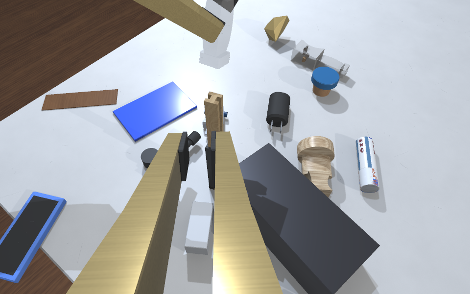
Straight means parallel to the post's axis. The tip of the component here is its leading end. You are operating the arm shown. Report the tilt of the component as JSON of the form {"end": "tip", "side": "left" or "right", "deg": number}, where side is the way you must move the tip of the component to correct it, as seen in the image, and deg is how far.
{"end": "tip", "side": "right", "deg": 8}
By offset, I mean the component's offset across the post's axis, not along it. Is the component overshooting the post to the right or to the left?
right
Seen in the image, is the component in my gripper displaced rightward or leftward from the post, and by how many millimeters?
Rightward, 2 mm
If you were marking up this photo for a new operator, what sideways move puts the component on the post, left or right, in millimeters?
Left, 2 mm
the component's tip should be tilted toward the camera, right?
no
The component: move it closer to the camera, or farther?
Closer
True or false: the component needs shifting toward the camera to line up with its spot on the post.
True
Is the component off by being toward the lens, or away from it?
Away from the lens, 4 mm.
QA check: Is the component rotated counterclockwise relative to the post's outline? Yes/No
No
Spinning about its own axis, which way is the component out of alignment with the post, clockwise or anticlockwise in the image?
It's out clockwise.
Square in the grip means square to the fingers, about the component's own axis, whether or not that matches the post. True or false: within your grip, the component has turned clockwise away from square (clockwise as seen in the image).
True
